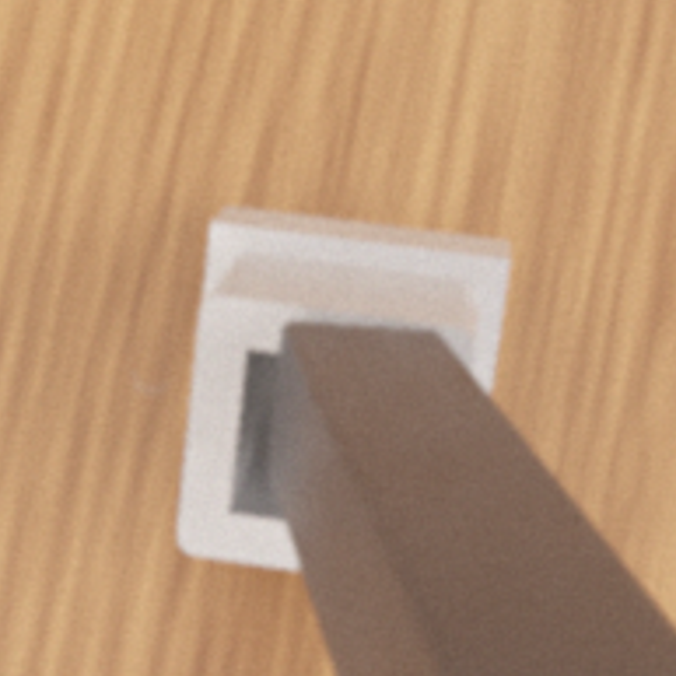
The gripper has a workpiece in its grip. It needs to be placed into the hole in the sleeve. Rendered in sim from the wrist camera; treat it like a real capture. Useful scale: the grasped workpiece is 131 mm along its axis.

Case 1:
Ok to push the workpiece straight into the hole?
No. Tilt the workpiece's rear end 11° left and 4° away from the camera, pivoting on its tip. Move the workpiece 1.8 mm left and 4.9 mm away from the camera. Then push it straight in.
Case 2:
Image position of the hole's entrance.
(322, 443)
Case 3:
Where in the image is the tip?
(355, 405)
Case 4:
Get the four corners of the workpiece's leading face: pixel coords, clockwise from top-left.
(281, 319), (445, 330), (427, 489), (266, 478)
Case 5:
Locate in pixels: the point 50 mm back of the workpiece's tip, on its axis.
(448, 580)
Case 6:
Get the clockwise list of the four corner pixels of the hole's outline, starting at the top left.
(245, 348), (421, 371), (398, 538), (227, 514)
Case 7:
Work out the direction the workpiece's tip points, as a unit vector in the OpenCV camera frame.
[-0.05, -0.26, 0.96]
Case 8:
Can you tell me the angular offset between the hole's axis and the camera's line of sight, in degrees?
17°
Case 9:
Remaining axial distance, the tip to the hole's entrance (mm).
1.8 mm
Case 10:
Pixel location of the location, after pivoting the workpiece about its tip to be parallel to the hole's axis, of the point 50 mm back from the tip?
(302, 590)
